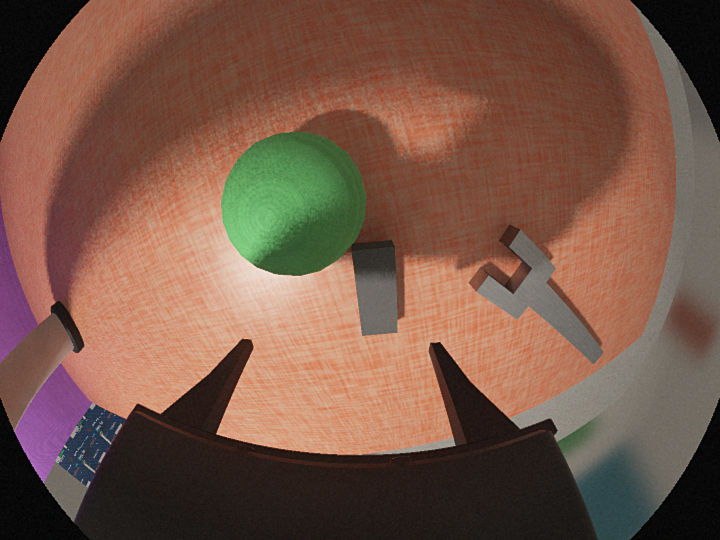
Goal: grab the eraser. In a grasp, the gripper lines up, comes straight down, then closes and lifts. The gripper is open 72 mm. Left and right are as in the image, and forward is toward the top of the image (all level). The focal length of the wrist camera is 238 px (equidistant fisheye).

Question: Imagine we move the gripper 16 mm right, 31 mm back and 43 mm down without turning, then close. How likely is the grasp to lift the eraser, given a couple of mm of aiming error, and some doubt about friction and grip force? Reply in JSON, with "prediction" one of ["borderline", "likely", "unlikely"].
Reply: {"prediction": "unlikely"}

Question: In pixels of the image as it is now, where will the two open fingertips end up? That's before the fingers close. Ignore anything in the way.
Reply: [313, 337] and [429, 336]

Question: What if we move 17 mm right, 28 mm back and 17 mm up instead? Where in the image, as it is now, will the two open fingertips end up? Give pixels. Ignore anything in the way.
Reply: [295, 419] and [462, 414]

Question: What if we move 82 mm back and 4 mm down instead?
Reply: [291, 430] and [403, 433]

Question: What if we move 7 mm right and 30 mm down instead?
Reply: [286, 305] and [428, 305]
